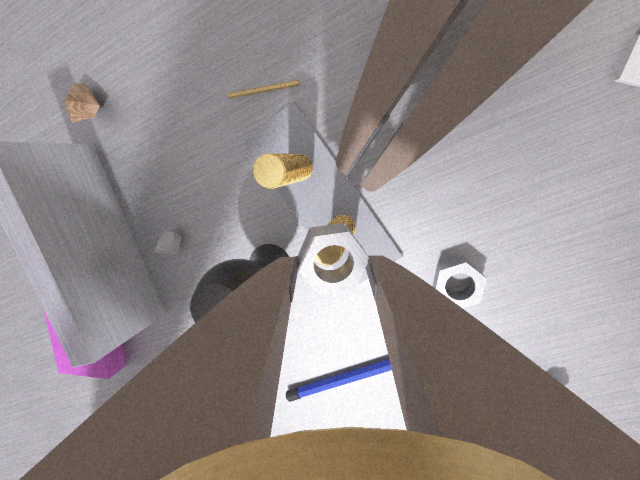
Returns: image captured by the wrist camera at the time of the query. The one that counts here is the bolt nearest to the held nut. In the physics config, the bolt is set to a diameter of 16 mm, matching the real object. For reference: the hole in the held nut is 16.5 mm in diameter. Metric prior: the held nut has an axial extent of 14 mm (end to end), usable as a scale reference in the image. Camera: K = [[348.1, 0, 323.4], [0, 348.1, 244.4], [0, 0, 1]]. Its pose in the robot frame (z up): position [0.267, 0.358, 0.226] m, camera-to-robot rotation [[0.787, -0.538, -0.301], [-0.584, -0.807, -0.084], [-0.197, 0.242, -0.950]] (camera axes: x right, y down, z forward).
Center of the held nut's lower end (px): [330, 252]
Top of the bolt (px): [325, 250]
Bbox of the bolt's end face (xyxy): [310, 235, 341, 265]
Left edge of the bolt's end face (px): [310, 249]
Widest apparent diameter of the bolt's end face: 31 px
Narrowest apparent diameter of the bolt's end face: 29 px
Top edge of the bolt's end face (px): [325, 235]
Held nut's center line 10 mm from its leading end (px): [332, 261]
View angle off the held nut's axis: 21°
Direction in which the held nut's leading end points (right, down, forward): [-0.09, -0.32, 0.94]
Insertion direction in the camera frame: [0.20, -0.24, 0.95]
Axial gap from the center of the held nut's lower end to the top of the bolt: 7.6 mm
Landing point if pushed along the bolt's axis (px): [333, 248]
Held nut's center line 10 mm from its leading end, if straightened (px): [325, 259]

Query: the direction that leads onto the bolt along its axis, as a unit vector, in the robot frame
[0.00, 0.00, -1.00]

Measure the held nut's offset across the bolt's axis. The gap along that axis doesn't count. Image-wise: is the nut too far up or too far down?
Too far up

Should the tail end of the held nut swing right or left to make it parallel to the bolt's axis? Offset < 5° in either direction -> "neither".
Left

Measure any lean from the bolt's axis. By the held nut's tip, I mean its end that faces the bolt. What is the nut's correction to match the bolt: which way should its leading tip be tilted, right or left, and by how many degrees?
Right, 16 degrees

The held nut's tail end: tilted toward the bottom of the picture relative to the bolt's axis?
Yes

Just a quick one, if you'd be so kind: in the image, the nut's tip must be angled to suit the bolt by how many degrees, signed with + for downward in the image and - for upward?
+4°

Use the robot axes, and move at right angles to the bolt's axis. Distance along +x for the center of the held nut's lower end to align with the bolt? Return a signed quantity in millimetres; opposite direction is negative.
-3.4

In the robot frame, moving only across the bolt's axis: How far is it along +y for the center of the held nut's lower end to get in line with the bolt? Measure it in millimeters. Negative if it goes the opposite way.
1.3

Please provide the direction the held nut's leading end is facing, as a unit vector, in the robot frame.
[-0.18, 0.23, -0.96]
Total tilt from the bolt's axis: 17°
